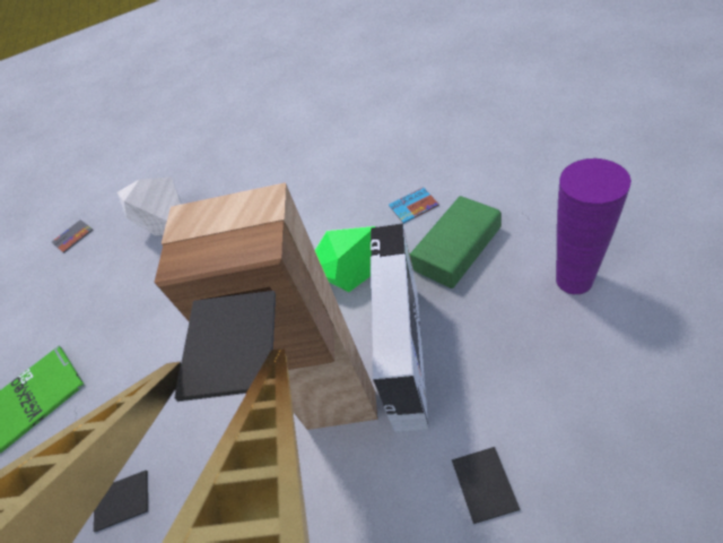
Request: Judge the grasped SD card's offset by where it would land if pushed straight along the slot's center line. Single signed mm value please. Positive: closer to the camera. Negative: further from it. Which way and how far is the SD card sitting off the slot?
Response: 12.5

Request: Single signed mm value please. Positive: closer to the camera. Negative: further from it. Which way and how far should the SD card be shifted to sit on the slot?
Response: -12.5

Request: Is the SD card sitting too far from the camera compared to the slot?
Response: No

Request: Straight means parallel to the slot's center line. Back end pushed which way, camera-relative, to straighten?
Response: Away from the camera.

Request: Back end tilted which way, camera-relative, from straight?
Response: Toward the camera.

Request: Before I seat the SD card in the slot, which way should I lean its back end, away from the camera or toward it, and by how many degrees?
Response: Away from the camera, by 4 degrees.

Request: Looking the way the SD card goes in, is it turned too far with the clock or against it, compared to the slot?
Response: With it
